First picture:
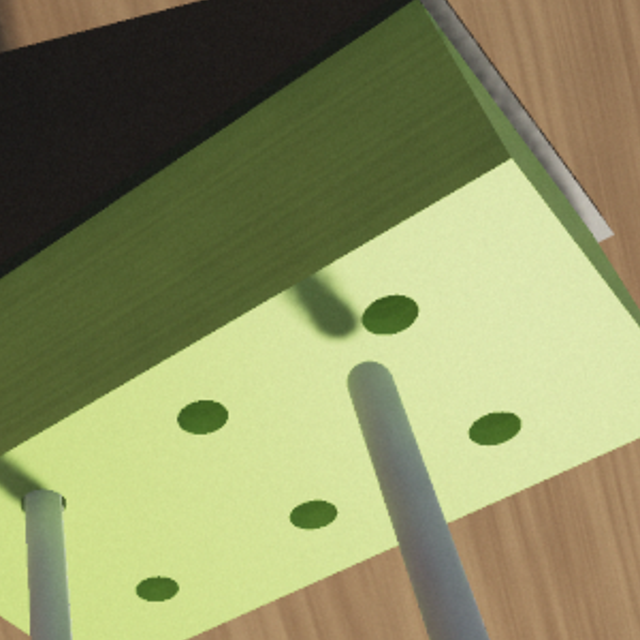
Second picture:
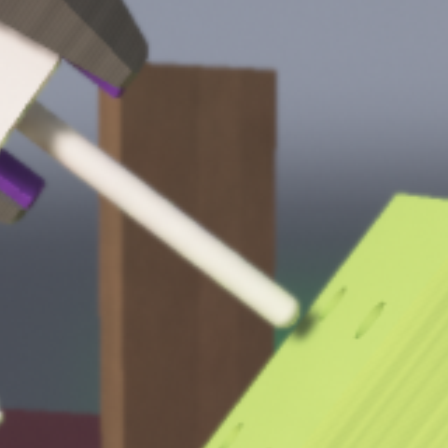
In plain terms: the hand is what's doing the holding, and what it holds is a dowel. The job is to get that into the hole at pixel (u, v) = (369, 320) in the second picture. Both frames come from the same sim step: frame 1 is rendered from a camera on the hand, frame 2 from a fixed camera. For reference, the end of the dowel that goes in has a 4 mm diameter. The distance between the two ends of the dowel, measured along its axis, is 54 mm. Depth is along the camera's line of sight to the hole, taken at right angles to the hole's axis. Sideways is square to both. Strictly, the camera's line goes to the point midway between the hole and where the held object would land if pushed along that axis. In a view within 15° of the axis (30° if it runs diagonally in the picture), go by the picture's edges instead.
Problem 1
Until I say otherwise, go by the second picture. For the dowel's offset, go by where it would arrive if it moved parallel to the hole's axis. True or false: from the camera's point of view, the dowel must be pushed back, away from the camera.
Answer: False
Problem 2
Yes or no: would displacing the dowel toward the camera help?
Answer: Yes
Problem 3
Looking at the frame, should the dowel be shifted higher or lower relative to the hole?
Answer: Higher
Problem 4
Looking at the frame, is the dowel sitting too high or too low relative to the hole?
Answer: Too low
